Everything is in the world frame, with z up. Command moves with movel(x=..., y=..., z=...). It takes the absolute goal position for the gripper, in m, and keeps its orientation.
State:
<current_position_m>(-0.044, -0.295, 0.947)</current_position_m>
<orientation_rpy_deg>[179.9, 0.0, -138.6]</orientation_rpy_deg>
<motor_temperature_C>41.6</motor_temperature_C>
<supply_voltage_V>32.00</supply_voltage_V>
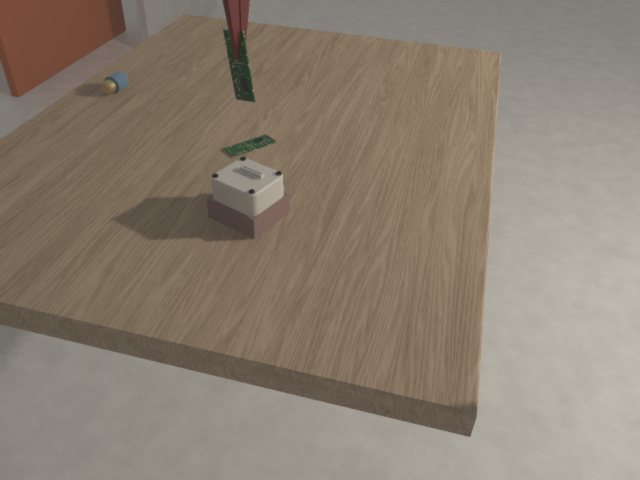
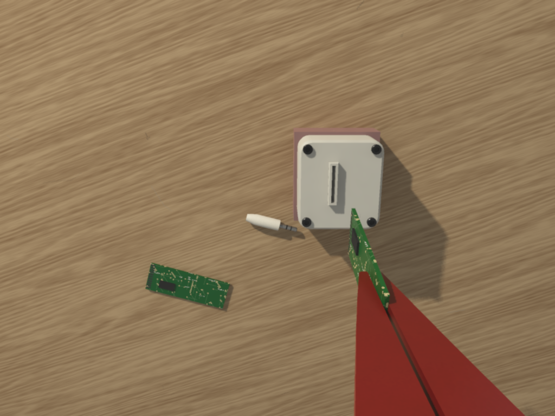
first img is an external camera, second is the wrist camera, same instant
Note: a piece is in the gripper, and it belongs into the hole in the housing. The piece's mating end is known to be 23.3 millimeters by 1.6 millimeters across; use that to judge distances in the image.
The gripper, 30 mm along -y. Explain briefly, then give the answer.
Now at (-0.044, -0.295, 0.947)
Move by (0.000, -0.030, 0.000)
x: -0.044 + 0.000 = -0.044
y: -0.295 - 0.030 = -0.325
z: 0.947 + 0.000 = 0.947
Answer: movel(x=-0.044, y=-0.325, z=0.947)
